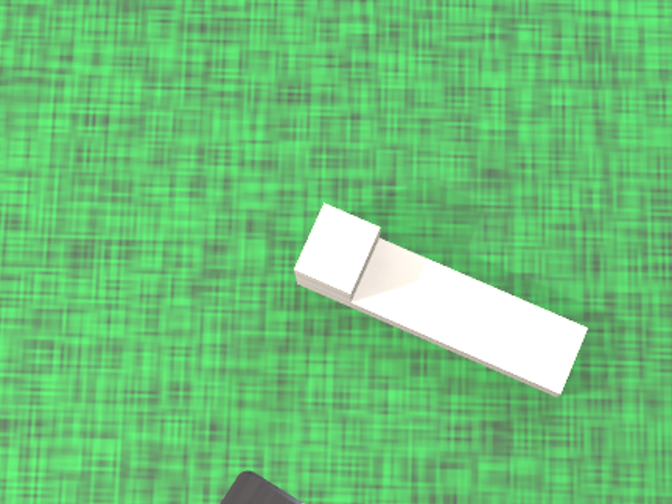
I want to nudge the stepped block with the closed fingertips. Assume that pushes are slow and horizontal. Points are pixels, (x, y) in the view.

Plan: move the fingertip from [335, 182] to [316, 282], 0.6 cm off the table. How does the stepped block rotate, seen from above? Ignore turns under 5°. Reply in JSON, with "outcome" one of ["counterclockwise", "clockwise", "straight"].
{"outcome": "counterclockwise"}
